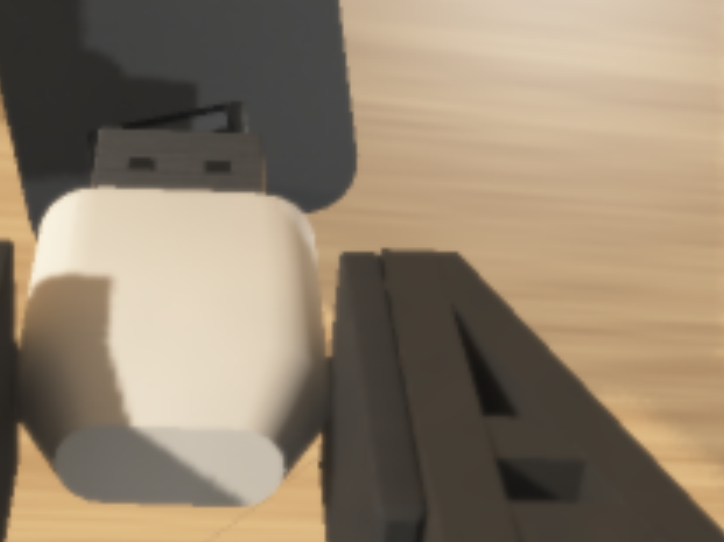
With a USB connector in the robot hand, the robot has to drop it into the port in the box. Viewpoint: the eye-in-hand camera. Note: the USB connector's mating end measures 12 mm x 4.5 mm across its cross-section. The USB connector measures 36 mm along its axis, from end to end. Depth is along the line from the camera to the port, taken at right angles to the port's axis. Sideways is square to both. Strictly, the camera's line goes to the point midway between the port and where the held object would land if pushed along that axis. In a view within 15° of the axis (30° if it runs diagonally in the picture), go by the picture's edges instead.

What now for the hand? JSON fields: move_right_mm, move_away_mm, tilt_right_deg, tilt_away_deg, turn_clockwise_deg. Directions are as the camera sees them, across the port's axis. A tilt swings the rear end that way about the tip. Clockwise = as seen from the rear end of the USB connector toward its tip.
{"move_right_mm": -0.4, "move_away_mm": 1.3, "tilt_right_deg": 12, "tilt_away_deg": -3, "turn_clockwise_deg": -11}
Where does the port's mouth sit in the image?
(170, 145)
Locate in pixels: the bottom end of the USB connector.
(180, 156)
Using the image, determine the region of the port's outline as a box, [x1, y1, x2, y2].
[85, 99, 252, 190]
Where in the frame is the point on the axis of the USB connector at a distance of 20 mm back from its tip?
(175, 303)
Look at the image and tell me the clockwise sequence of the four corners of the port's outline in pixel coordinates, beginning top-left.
(85, 131), (243, 99), (252, 158), (97, 190)
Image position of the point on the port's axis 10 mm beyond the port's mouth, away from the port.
(190, 192)
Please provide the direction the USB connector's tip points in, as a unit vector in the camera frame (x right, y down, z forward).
[0.00, -0.53, 0.85]
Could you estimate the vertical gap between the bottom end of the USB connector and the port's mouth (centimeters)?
0.6 cm
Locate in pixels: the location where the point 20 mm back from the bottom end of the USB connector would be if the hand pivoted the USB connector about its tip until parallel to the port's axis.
(229, 267)
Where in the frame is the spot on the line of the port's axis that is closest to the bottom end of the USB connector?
(182, 173)
